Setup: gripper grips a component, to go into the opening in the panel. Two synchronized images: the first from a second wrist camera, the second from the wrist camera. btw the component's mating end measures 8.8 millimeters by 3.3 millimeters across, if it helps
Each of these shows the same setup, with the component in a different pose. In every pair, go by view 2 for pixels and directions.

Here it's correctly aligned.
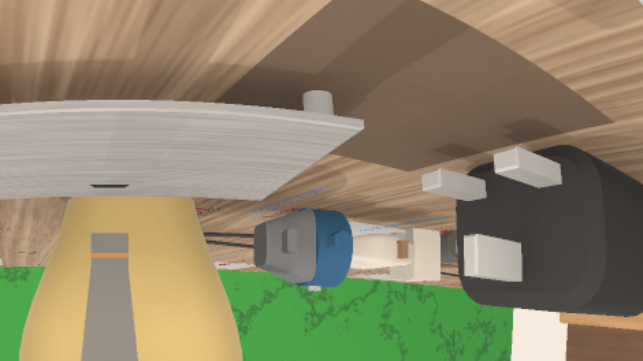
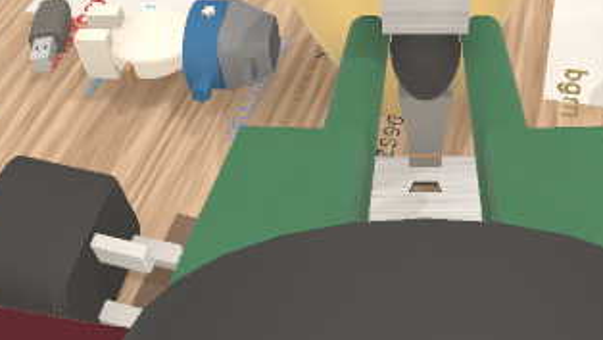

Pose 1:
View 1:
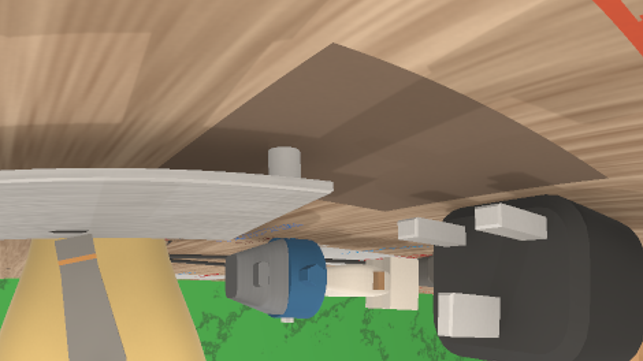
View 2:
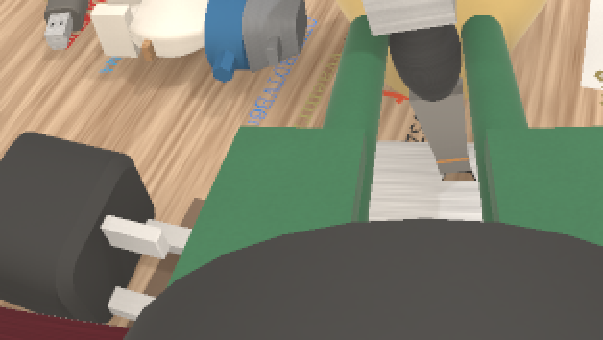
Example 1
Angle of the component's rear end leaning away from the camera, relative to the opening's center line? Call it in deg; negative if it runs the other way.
+3
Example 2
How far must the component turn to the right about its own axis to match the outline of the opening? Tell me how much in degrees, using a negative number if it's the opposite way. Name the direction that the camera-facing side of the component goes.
-2
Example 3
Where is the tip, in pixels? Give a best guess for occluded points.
x=455, y=168

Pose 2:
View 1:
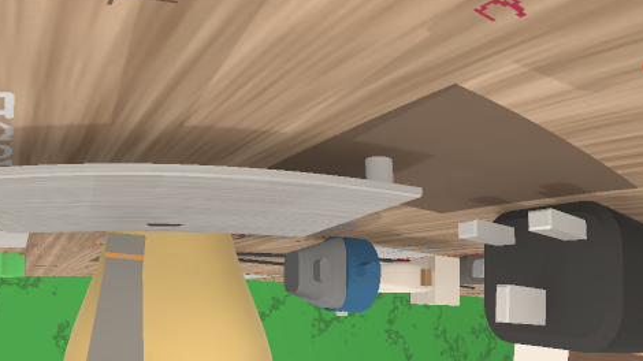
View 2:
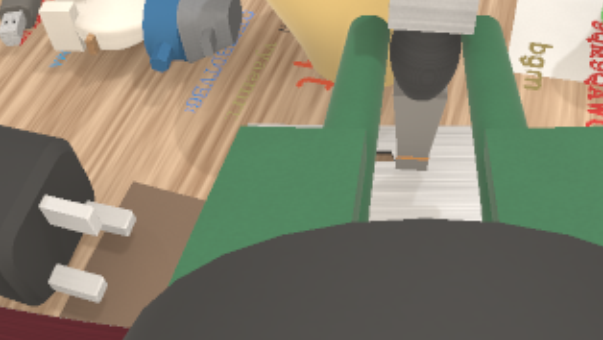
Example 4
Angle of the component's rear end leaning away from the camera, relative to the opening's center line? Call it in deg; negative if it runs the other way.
+1
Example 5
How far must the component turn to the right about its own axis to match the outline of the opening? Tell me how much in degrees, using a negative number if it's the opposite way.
0
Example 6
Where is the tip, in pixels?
x=411, y=165
